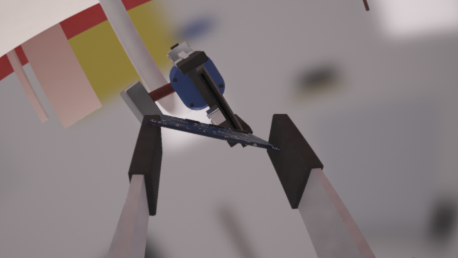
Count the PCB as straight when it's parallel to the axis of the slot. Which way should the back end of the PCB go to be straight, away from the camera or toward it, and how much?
Away from the camera, 16 degrees.
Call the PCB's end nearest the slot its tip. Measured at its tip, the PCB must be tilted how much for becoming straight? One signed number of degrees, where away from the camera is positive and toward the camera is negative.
-16°
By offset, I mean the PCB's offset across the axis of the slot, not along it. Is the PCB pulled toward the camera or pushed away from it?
pushed
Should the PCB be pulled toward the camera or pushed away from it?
pulled
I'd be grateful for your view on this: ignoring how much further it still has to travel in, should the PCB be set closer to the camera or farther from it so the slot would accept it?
closer
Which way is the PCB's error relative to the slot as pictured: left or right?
Left
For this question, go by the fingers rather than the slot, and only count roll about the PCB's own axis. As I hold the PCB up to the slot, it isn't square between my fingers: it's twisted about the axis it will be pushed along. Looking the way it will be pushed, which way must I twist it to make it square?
Counterclockwise
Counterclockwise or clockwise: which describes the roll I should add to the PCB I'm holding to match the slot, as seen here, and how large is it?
Clockwise, 45°.
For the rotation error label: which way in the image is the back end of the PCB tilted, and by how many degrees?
Right, 5°
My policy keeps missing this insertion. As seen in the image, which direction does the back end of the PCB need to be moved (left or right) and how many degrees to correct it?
Left, 5 degrees
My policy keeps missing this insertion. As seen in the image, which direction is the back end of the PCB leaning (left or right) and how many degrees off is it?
Right, 5 degrees
